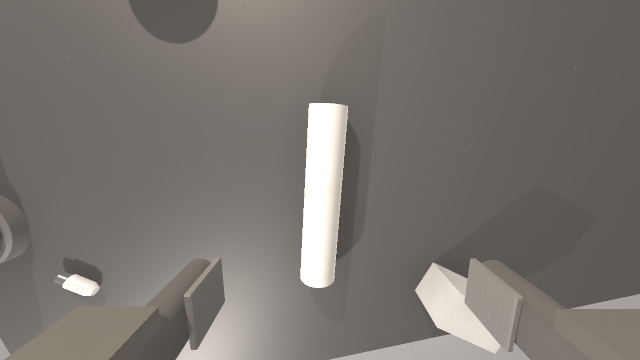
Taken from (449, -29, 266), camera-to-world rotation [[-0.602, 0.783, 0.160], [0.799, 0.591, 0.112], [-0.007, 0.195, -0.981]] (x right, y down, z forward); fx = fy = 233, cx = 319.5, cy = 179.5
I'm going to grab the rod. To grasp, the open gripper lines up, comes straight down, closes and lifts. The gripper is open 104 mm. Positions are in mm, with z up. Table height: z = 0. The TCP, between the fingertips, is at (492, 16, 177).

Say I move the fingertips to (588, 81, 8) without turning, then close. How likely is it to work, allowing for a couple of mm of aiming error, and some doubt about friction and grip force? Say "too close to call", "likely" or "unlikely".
unlikely
